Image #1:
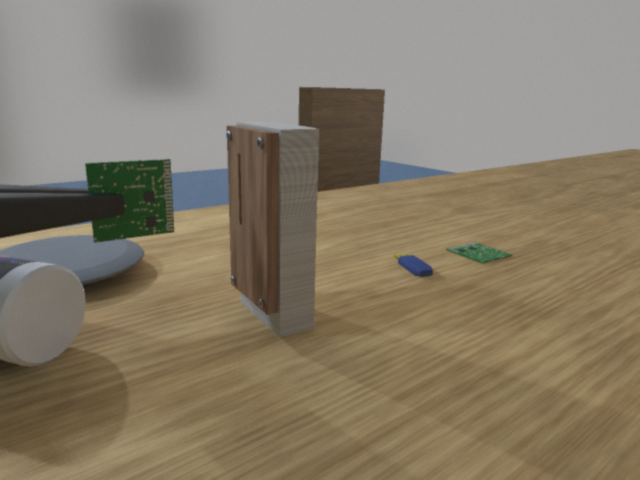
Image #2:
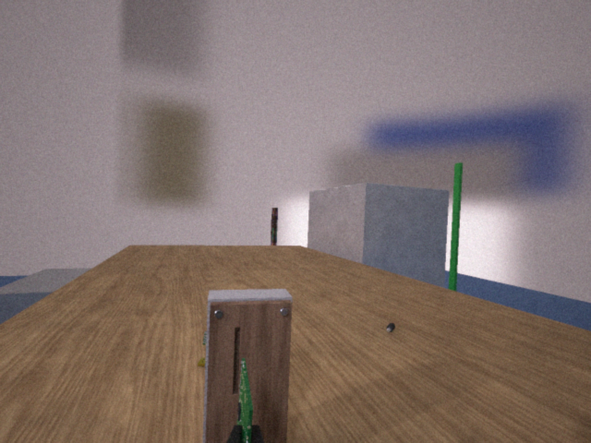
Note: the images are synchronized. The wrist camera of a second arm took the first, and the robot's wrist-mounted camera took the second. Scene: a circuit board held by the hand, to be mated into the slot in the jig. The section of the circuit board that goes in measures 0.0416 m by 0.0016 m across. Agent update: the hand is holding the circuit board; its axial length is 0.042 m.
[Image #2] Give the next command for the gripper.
Roll the circuit board 2 degrees counterclockwise, as seen from its tail end. Then guide it straight in.
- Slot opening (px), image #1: (239, 190)
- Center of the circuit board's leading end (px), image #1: (172, 196)
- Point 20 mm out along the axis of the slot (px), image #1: (207, 193)
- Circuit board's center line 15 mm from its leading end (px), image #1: (144, 198)
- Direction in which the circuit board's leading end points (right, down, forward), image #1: [0.84, -0.14, 0.52]
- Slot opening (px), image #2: (236, 361)
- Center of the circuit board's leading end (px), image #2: (240, 398)
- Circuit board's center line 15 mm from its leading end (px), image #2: (242, 417)
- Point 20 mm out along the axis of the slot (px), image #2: (238, 377)
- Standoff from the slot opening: 40.3 mm
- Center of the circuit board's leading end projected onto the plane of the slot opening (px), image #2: (236, 360)
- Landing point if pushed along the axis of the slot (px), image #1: (239, 190)
